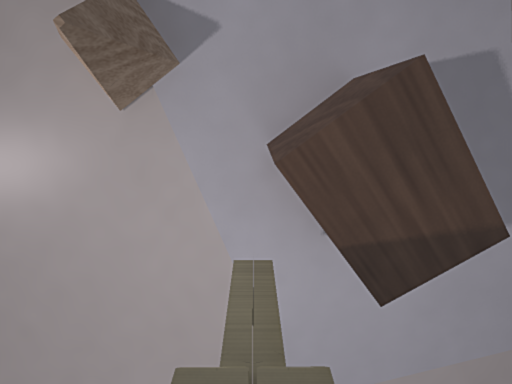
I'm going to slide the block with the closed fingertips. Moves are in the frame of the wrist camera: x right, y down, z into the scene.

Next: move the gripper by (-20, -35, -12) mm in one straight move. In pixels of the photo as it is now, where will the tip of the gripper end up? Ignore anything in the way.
(211, 211)

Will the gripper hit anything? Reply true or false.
false
